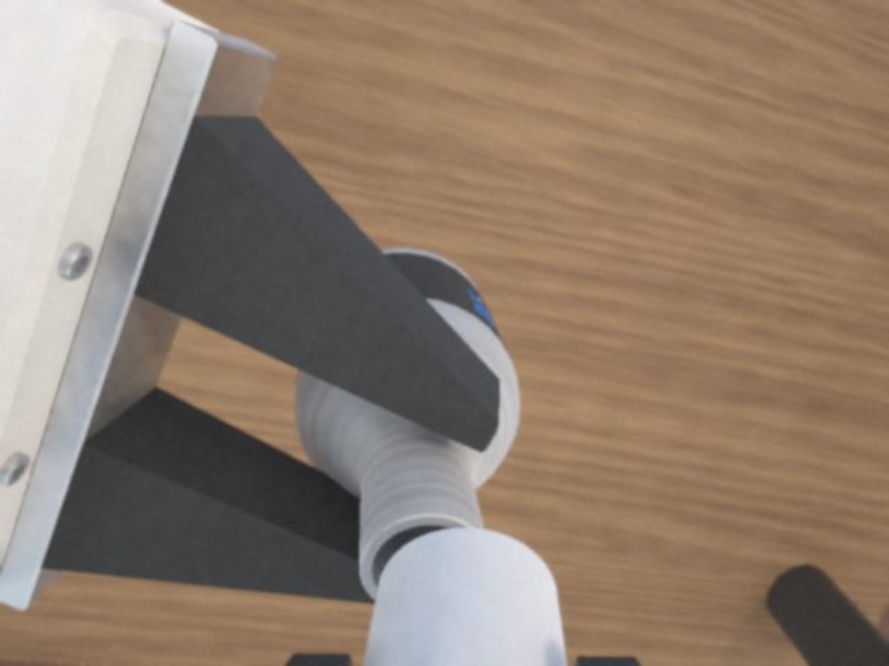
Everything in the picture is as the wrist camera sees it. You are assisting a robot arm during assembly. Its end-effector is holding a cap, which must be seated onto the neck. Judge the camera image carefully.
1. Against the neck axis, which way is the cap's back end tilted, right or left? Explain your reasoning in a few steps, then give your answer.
Leading end at (466, 597)
10 mm back along its center line: (465, 663)
If it were straight, that would be at (478, 663)
The difference has a component of 13.1 px left
At about 8.56 px/mm, that's 13.1 / 8.56 = 1.5 mm
Its back end leans asin(1.5 / 10) = 9° that way, so its leading end points right
Answer: Left
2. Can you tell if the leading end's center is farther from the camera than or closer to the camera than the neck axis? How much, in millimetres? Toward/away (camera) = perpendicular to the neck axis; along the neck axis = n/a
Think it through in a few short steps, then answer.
Leading end at (466, 597), neck at (425, 567)
Gap along the axis ≈ 4.7 mm
Pushed straight on, it lands at (462, 571)
Its miss has a component of 9.3 px farther from the camera
Scale that way ≈ 5.59 px/mm
Offset = 9.3 / 5.59 = 1.7 mm
Answer: 1.7 mm farther
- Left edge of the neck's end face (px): (360, 578)
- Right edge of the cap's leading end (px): (556, 593)
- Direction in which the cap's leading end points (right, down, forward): [0.05, -0.39, 0.92]
